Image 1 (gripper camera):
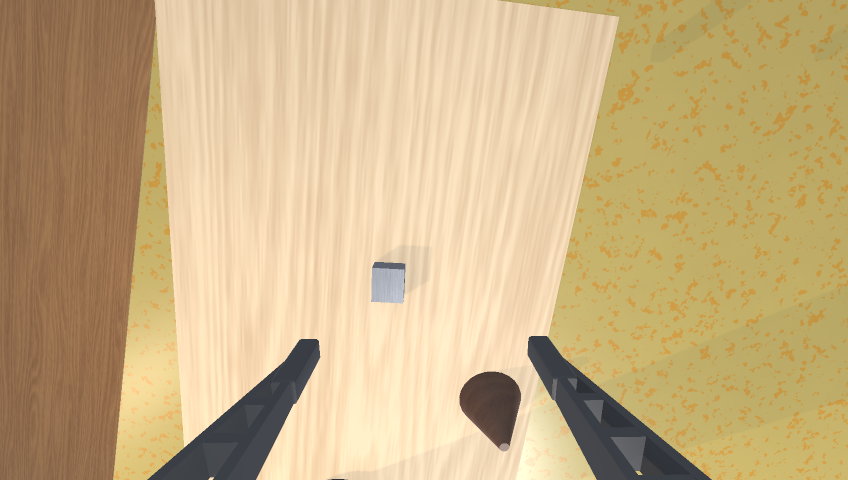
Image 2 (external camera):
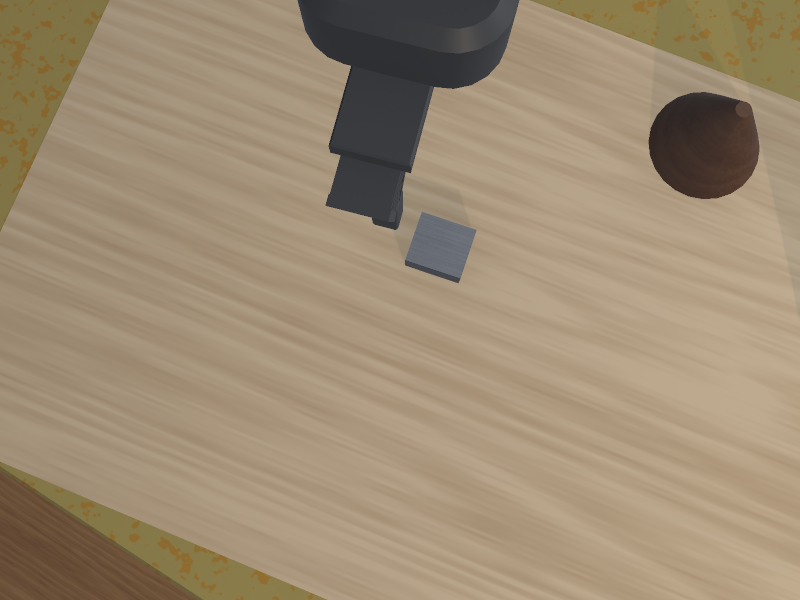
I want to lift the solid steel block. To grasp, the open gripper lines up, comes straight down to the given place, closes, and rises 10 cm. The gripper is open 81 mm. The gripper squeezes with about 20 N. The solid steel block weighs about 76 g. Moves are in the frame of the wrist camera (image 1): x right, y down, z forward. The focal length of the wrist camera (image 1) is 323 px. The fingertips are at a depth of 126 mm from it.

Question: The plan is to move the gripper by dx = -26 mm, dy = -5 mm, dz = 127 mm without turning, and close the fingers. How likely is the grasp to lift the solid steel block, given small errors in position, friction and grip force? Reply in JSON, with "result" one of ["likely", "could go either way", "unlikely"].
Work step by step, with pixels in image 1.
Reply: Open fingertips: (339, 287) and (442, 286)
Their height above the table: 4 mm
Way in: clear.
The fingers overlap it by 11 mm from their tips.
Width at the pads: 23 mm
Once gripped, the pads press on it head-on.
Weight: about 76 g
Center of mass: (388, 282), 5 mm horizontally from the middle of where it's gripped
The pads can hold that.
Answer: {"result": "likely"}

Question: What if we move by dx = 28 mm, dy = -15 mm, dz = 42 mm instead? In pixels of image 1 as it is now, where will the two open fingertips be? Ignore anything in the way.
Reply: (400, 292) and (555, 290)

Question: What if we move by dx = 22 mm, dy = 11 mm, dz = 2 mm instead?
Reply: (378, 374) and (582, 371)
